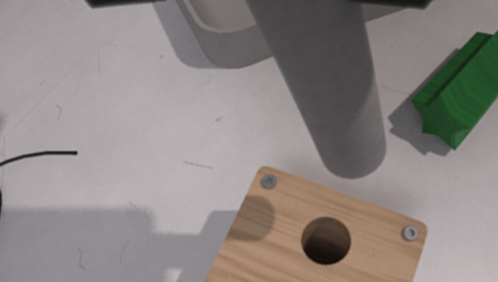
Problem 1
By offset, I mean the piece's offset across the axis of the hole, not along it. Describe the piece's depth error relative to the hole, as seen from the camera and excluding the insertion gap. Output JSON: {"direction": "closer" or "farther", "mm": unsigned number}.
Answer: {"direction": "farther", "mm": 9}

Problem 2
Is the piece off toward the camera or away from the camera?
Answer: away from the camera

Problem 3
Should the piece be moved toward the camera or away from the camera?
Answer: toward the camera

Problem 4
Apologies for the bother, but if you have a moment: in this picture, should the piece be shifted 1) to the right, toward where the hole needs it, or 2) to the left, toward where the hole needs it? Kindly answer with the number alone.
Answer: 2

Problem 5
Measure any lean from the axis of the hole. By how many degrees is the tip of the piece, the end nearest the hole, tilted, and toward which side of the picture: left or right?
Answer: 14° to the right

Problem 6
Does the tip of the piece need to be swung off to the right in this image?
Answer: No.
